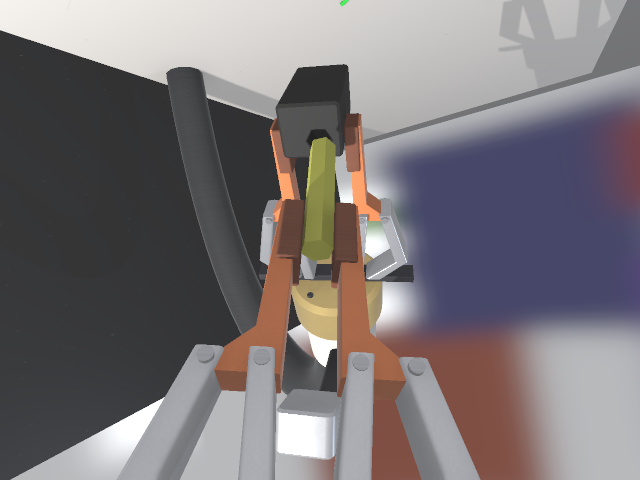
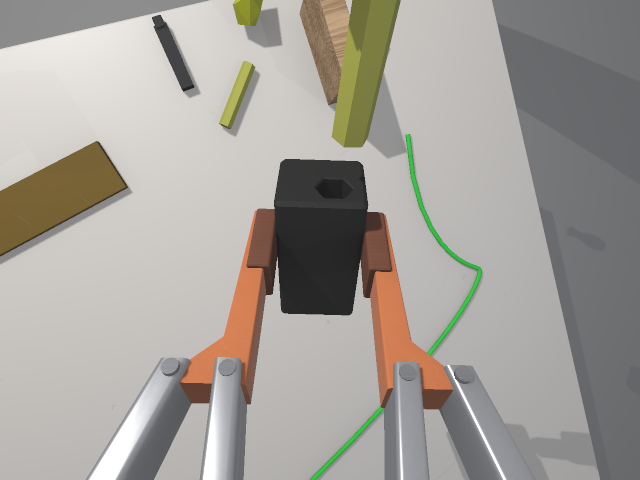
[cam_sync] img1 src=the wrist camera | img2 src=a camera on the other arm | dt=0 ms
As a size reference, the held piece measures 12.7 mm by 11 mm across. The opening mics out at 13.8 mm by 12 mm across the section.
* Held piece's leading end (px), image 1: (322,148)
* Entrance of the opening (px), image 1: (319,140)
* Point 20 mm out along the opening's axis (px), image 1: (314,159)
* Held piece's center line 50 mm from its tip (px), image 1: (318,221)
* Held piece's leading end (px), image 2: (349,137)
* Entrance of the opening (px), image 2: (334,187)
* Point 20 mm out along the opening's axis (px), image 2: (337,136)
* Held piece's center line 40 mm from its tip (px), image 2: (375,7)
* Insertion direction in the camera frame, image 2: [-0.03, 0.73, 0.68]
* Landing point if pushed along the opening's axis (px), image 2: (345,180)
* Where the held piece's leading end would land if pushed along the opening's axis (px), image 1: (326,132)

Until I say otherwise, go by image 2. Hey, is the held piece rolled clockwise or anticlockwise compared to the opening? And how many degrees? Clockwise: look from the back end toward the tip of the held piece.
Anticlockwise, 9°

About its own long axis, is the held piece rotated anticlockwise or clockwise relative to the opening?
Anticlockwise

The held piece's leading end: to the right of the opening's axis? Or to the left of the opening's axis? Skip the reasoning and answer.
Right

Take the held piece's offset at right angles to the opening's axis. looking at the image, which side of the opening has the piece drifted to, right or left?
right

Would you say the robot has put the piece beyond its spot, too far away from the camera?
Yes

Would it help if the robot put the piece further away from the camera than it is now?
No

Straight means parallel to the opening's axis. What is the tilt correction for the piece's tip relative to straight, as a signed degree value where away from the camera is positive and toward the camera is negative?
-8°

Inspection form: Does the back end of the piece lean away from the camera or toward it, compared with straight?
The back end leans 8° toward the camera.

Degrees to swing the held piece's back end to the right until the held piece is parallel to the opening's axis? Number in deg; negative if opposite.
-5

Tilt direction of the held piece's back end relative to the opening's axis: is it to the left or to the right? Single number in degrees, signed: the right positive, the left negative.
5

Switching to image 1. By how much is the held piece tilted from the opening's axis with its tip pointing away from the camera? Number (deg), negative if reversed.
-6

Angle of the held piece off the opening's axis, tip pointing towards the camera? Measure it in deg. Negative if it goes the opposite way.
6
